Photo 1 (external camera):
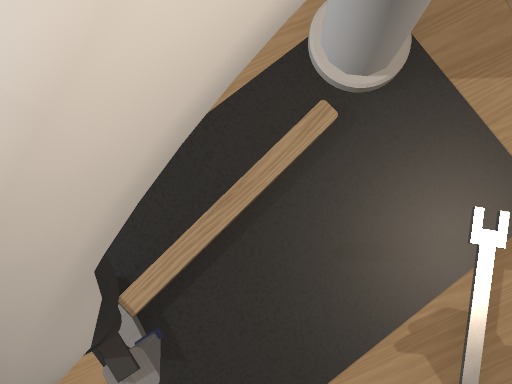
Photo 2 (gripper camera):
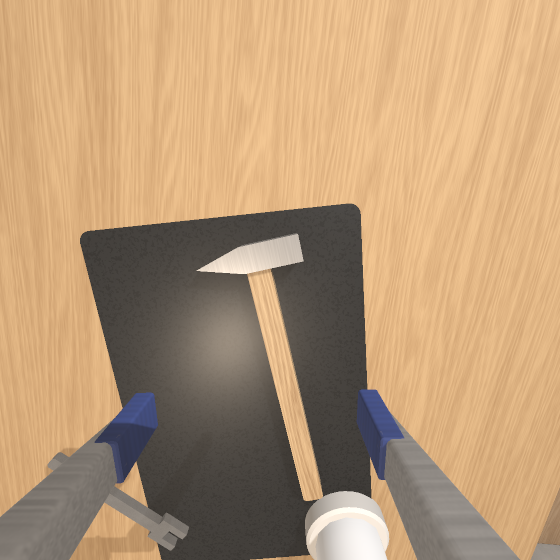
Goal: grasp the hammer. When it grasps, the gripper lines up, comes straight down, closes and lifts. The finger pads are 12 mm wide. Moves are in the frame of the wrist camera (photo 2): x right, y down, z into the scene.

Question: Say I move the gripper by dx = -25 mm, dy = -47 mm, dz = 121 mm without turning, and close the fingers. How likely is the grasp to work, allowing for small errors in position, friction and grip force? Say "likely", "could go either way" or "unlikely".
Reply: unlikely

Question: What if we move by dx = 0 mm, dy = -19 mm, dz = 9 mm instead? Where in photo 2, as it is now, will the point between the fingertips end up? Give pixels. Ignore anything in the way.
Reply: [258, 351]

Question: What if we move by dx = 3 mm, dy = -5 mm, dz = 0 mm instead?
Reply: [263, 394]

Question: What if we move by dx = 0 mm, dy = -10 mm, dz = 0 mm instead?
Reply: [256, 381]

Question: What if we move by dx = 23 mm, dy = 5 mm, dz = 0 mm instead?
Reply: [316, 421]
